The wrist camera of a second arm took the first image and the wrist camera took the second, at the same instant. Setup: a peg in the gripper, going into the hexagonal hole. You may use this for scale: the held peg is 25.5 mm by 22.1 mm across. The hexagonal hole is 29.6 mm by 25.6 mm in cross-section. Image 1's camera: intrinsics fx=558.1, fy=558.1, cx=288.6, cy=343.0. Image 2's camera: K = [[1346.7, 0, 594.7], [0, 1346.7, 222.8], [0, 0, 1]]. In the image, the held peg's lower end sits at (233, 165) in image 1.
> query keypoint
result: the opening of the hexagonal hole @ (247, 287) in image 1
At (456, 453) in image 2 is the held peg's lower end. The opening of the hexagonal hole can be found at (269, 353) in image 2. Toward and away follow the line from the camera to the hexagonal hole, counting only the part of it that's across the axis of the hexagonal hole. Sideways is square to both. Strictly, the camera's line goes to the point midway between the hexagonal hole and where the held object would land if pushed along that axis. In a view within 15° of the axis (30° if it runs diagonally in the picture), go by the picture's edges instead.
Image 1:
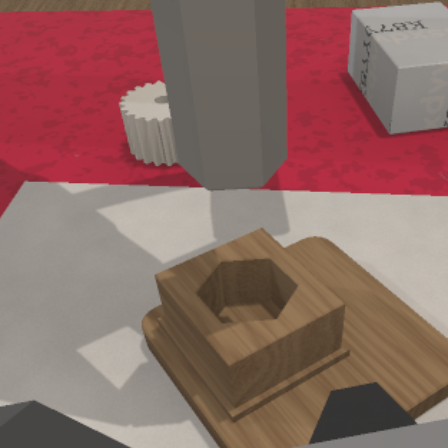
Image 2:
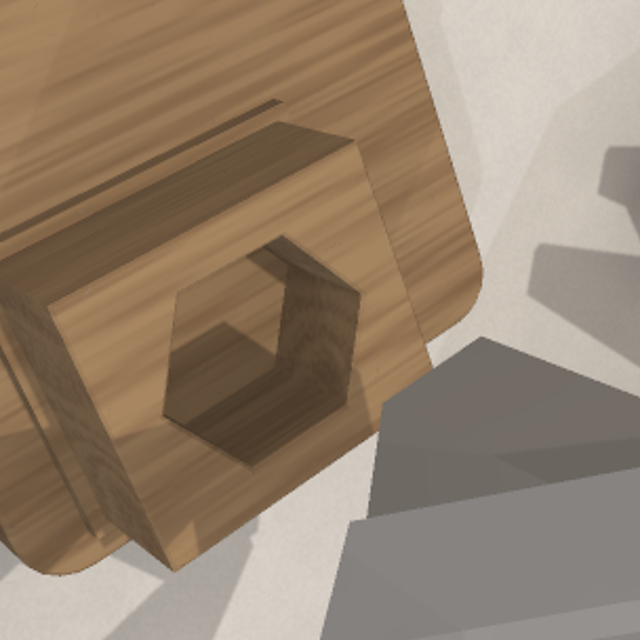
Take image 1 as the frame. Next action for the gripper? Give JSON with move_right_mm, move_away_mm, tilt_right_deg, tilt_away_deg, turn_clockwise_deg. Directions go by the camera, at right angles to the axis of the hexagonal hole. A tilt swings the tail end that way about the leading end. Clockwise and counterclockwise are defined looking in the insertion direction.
{"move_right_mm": 0.6, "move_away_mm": -0.8, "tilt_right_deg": 0, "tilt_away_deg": 0, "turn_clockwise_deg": 0}
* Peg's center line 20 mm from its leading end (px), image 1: (226, 80)
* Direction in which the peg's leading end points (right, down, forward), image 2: [-0.68, -0.18, 0.71]
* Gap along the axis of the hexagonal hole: 39.2 mm
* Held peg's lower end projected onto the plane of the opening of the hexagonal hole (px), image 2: (262, 358)
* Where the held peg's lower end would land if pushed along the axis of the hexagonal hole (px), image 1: (245, 286)
